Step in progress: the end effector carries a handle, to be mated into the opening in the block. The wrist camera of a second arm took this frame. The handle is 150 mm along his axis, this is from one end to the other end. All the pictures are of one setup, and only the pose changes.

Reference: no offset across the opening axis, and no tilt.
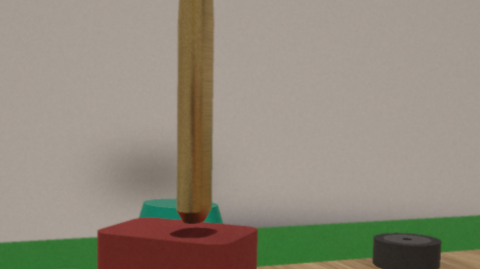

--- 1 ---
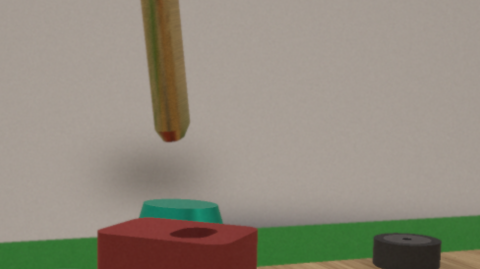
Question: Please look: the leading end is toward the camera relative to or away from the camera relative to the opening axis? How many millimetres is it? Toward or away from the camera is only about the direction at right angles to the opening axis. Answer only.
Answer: toward, 4 mm

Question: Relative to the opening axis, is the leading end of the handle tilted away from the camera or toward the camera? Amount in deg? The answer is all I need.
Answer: away, 11°

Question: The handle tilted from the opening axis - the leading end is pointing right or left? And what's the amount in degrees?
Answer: right, 6°
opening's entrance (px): (194, 232)
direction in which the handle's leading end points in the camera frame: [0.09, 0.94, 0.33]

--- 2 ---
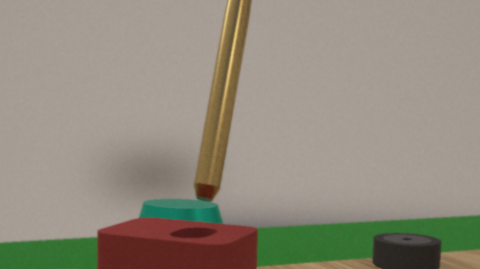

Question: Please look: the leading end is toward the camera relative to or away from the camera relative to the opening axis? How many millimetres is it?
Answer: away, 8 mm

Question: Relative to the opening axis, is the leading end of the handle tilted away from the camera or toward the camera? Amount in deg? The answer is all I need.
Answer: toward, 16°

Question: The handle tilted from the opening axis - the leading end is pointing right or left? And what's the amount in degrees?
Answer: left, 9°
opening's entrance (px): (194, 232)
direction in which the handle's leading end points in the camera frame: [-0.17, 0.98, -0.13]
